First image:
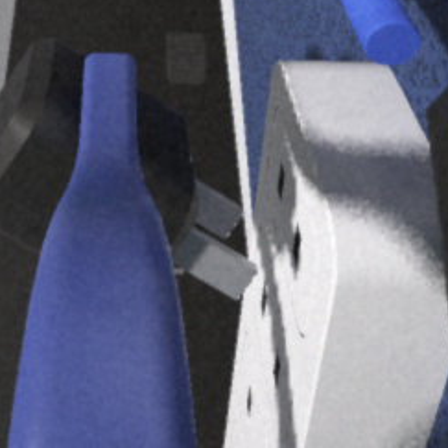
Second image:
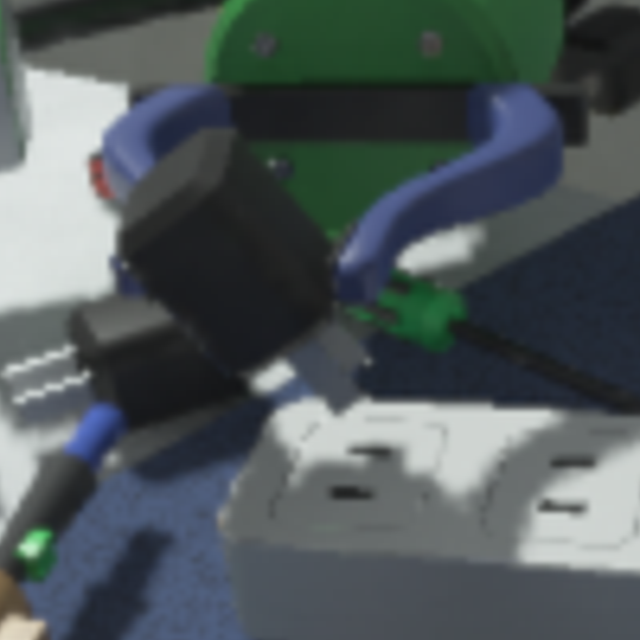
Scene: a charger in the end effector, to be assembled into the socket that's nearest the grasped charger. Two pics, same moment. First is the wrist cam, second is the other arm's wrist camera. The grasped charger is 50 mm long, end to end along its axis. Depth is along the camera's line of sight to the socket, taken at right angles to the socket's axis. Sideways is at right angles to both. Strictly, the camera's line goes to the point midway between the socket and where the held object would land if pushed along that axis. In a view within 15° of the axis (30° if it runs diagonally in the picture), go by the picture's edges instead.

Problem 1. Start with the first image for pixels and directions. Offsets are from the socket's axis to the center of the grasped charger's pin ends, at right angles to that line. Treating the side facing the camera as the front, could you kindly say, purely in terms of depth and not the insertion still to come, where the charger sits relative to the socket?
In front of it
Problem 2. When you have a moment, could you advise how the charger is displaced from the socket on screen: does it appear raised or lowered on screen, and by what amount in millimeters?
Lowered, 6.3 mm
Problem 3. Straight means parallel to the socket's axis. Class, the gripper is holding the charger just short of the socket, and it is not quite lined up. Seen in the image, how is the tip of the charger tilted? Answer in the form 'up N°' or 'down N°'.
down 23°
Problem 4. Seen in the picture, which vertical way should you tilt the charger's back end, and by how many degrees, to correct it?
Down, 23°
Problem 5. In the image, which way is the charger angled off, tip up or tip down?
Tip down
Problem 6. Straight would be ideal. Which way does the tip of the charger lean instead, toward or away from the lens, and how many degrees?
Away from the lens, 22°
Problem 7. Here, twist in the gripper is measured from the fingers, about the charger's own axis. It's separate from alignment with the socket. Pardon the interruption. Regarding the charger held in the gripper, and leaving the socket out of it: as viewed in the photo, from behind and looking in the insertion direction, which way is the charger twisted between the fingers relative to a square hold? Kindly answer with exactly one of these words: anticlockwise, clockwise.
anticlockwise
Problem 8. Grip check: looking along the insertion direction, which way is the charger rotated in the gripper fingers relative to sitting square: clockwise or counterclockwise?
Counterclockwise
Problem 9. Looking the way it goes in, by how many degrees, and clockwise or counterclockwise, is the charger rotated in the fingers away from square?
It's rotated 16° counterclockwise away from square.
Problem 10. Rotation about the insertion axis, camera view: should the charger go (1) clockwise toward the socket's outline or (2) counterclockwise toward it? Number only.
1
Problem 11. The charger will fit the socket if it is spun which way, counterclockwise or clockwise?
clockwise
